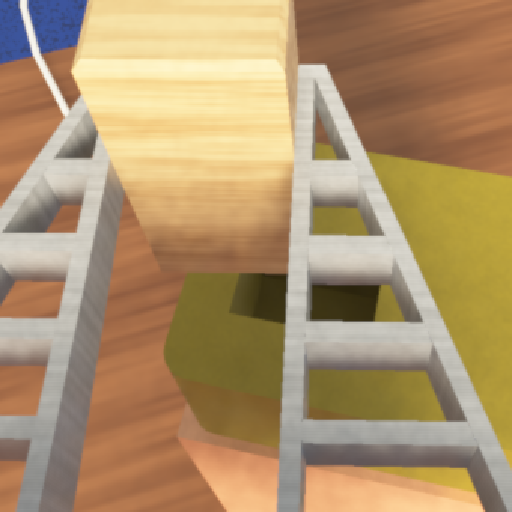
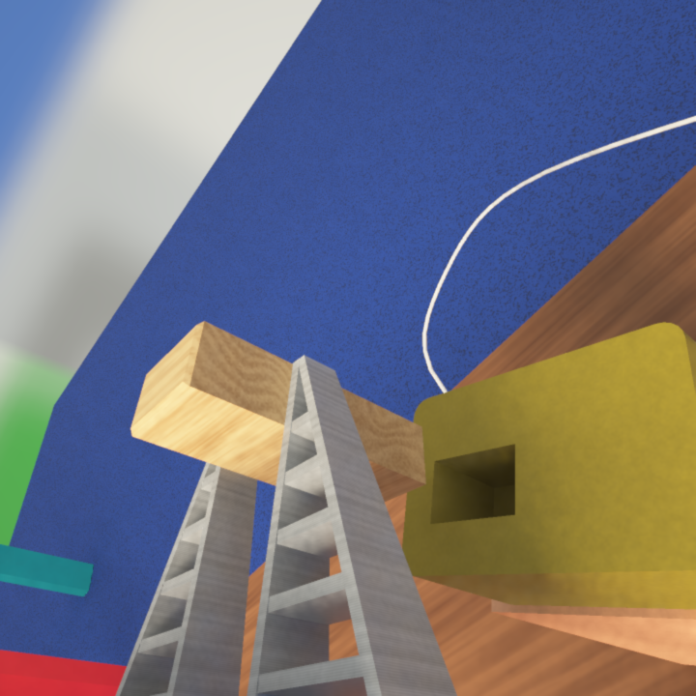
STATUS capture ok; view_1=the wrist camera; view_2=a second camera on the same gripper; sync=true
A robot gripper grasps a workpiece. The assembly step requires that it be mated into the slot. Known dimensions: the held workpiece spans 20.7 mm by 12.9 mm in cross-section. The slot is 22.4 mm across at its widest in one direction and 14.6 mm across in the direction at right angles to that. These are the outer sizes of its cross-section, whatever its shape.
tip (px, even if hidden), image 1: (237, 232)
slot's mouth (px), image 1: (309, 281)
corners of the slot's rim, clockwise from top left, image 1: (252, 226), (386, 251), (370, 342), (228, 312)
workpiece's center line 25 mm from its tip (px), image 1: (217, 149)
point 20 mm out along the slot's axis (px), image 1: (303, 229)
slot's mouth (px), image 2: (471, 485)
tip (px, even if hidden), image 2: (391, 472)
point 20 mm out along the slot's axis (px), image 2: (404, 456)
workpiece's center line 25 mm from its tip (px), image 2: (297, 433)
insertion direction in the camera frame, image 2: [0.76, 0.41, 0.50]
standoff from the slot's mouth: 13.7 mm
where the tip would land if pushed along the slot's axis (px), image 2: (435, 490)
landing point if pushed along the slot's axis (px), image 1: (246, 267)
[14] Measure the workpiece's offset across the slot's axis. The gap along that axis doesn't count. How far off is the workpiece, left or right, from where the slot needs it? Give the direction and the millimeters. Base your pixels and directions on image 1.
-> 9.4 mm left
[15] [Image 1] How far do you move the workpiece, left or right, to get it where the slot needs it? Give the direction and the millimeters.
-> 9.4 mm right
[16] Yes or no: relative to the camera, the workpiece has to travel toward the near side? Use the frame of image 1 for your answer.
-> Yes
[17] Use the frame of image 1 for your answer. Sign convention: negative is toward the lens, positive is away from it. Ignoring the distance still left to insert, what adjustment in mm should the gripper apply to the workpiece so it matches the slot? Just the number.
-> -4.3
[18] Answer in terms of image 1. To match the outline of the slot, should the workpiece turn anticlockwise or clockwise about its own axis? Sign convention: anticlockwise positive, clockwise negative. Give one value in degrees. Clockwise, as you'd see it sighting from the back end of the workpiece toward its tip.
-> -11
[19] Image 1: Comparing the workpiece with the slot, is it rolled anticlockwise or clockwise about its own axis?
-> anticlockwise
